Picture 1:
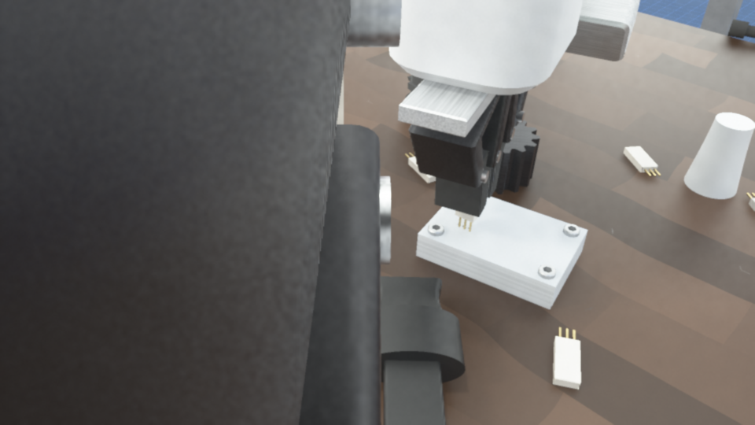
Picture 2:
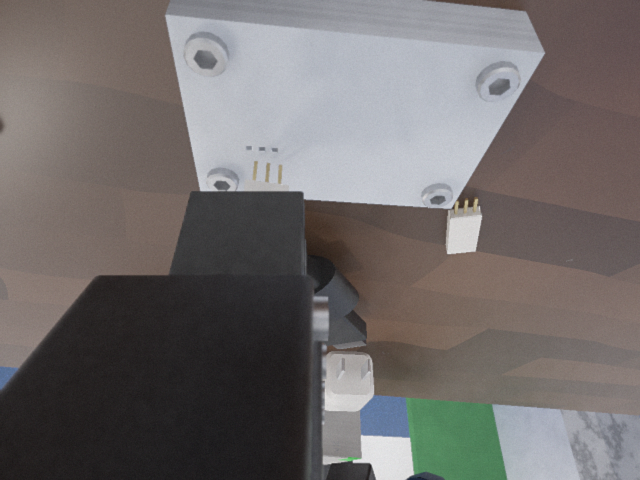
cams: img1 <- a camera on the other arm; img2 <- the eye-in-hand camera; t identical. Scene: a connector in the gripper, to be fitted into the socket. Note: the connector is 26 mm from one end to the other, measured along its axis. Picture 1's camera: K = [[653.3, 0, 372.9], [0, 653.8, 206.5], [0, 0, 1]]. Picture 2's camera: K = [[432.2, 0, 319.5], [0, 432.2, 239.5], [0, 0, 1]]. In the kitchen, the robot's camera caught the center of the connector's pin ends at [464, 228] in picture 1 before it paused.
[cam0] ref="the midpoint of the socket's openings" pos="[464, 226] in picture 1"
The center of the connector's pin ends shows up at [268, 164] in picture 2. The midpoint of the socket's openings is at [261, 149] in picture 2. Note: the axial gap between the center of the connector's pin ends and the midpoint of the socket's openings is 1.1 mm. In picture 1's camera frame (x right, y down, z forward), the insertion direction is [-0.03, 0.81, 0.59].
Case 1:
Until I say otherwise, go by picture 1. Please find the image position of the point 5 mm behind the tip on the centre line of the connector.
[465, 219]
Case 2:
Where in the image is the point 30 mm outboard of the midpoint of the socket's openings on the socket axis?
[472, 166]
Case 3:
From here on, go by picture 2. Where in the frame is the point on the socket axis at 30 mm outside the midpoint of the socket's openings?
[248, 282]
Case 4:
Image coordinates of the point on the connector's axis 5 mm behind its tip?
[266, 182]
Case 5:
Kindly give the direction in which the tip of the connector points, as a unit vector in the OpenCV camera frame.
[0.00, -0.84, 0.54]
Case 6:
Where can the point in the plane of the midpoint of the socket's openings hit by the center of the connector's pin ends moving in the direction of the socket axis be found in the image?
[268, 160]
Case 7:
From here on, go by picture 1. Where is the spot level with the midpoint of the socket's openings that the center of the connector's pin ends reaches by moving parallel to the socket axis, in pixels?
[464, 230]
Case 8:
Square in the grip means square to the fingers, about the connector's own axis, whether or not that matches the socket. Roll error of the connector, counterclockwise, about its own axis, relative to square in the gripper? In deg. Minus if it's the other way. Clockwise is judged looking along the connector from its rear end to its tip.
-12.3
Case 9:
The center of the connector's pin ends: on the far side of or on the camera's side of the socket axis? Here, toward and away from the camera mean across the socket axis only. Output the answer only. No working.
Camera's side
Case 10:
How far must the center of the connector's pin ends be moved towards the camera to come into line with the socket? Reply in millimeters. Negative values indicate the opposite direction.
-3.3
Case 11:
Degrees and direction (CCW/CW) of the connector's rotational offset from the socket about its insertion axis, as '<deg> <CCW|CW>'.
6.3 CW
